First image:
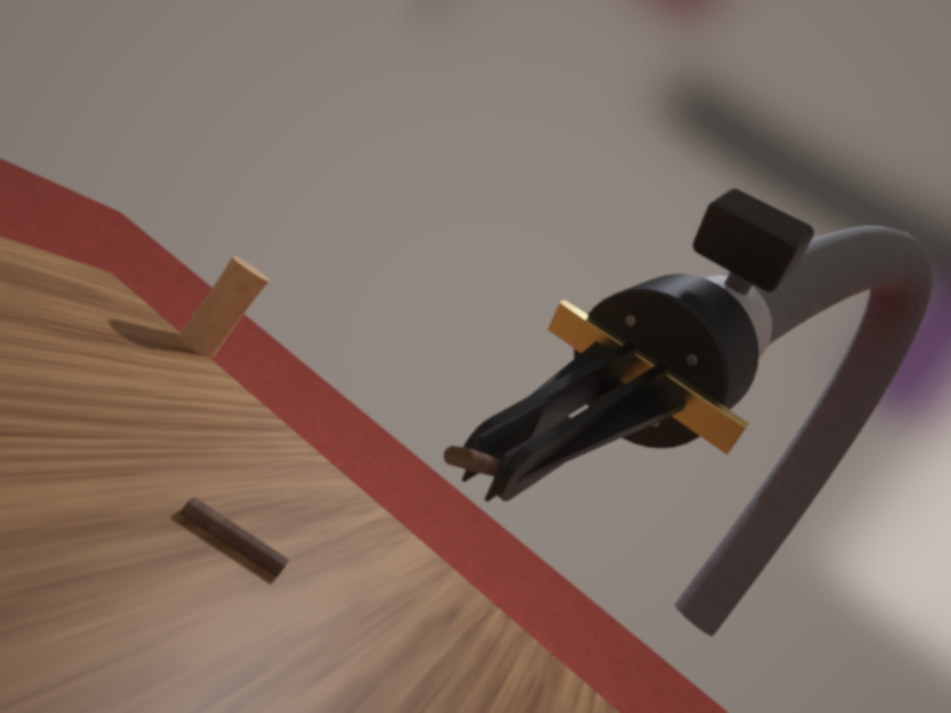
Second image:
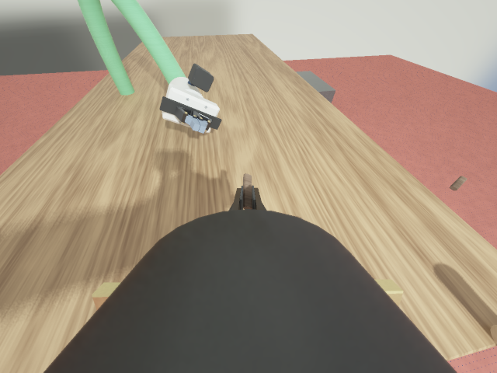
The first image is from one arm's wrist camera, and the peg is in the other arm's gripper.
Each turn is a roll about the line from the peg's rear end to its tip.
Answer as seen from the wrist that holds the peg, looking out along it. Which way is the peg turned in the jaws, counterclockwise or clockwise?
clockwise

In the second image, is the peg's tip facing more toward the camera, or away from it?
away
